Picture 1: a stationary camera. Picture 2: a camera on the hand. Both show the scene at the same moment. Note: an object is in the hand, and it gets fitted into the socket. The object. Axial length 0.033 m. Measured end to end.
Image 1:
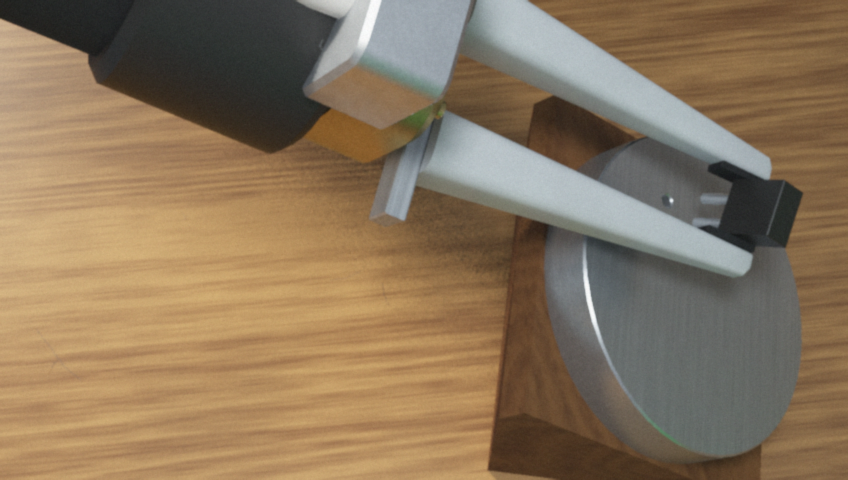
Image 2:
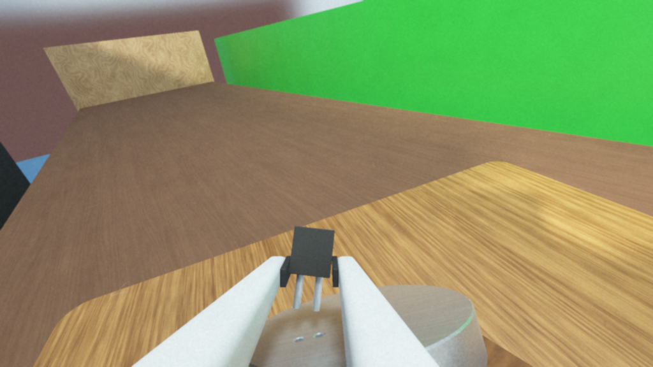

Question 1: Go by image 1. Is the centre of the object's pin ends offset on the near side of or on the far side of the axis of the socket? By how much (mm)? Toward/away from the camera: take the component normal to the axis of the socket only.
3.8 mm to the far side
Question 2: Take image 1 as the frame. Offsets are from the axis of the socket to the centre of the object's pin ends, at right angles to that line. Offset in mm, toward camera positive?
-3.8 mm
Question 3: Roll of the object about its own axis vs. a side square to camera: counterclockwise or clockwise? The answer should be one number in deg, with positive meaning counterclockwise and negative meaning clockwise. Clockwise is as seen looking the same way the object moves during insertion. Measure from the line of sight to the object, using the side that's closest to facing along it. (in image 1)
-22
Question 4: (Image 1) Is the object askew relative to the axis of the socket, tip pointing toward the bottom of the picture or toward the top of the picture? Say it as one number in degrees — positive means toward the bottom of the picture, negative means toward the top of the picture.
-15
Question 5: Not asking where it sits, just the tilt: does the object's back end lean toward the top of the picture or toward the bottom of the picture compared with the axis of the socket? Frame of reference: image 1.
Down
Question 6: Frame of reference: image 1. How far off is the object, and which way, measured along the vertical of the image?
2.6 mm toward the bottom
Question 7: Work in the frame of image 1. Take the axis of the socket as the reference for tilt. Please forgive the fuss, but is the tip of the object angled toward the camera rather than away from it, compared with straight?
No
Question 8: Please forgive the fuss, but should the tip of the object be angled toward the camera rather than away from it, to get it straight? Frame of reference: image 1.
Yes
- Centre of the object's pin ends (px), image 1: [700, 210]
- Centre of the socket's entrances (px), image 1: [666, 212]
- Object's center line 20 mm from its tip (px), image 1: [751, 212]
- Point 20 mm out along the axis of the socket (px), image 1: [718, 195]
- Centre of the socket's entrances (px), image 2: [309, 337]
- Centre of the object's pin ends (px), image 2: [305, 309]
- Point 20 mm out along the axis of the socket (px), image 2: [300, 283]
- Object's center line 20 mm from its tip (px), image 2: [311, 258]
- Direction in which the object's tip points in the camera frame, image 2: [-0.11, 0.97, -0.22]
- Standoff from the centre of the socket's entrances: 9.1 mm
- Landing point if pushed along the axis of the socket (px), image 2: [309, 332]
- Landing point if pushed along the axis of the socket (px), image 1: [676, 218]
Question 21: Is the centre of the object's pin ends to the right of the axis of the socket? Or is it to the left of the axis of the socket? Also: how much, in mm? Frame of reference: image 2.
0.5 mm right
